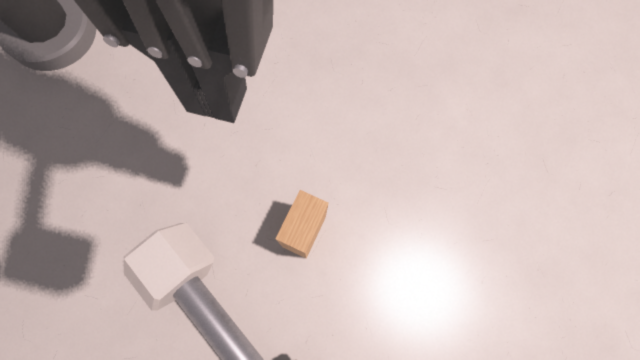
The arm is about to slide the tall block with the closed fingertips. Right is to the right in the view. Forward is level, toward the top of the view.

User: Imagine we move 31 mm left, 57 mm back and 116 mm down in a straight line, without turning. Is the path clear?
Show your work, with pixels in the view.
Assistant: Path of the gripper's tip: (217, 99) to (207, 251)
Height above the table: 200 mm to 84 mm
Nothing is in the way.
Answer: Yes
